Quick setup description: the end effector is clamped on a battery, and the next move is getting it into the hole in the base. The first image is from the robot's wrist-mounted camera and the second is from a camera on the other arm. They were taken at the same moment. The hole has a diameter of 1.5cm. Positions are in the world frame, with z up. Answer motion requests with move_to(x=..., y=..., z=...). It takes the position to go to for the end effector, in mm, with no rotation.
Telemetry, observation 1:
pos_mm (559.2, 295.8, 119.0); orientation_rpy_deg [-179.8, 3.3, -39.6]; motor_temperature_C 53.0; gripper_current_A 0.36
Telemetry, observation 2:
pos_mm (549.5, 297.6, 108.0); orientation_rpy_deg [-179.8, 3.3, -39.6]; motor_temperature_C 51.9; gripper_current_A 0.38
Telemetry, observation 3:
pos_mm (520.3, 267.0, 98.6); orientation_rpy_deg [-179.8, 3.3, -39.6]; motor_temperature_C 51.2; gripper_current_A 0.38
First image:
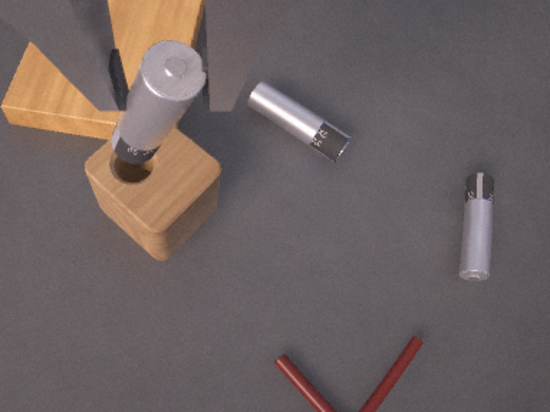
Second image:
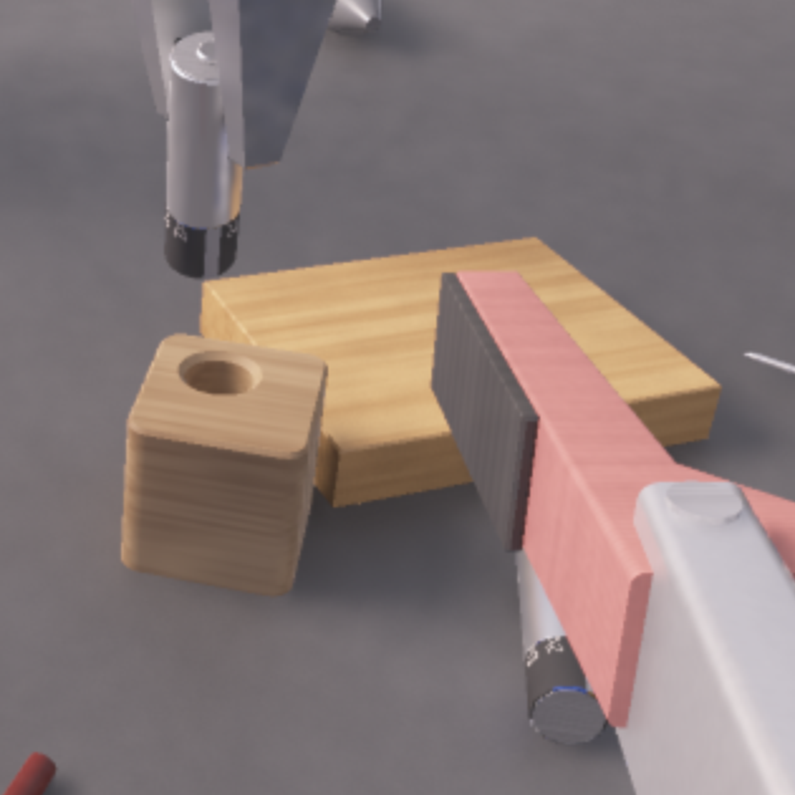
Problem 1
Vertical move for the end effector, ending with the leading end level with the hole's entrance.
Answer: move_to(x=520.3, y=267.0, z=65.9)

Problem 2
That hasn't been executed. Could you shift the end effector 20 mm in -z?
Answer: move_to(x=520.3, y=267.0, z=78.6)

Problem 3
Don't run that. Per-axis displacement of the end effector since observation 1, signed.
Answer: (-38.9, -28.8, -20.4)
